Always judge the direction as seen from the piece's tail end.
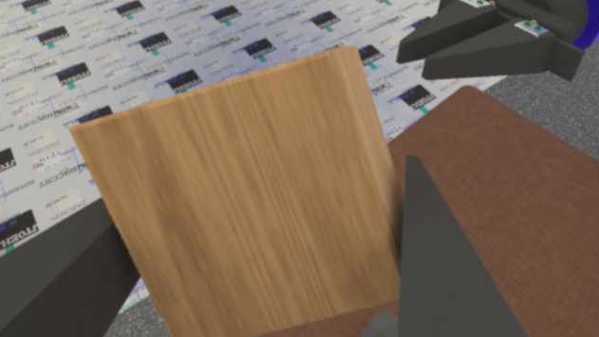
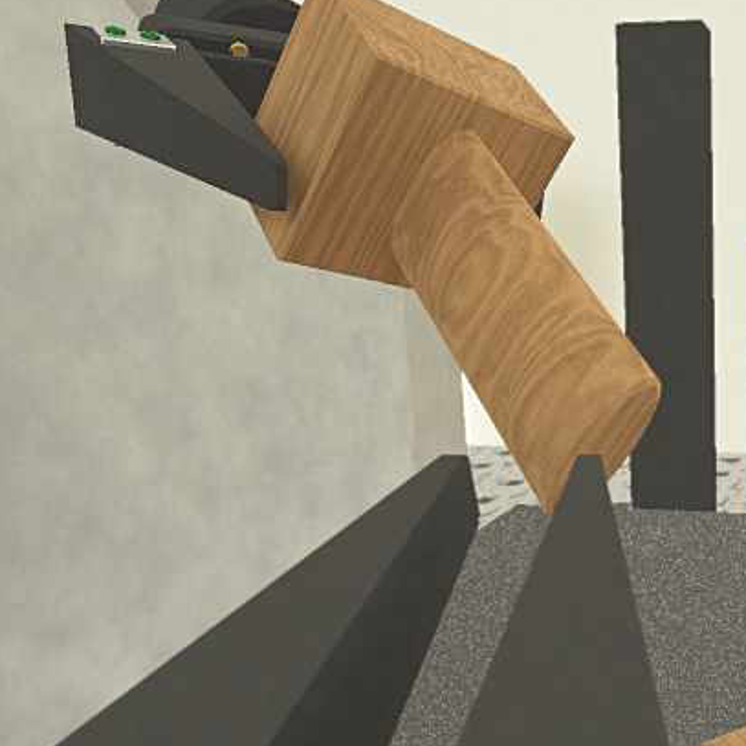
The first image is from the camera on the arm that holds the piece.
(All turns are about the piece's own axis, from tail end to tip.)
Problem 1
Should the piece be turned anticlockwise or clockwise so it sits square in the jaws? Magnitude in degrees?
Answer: 16° clockwise
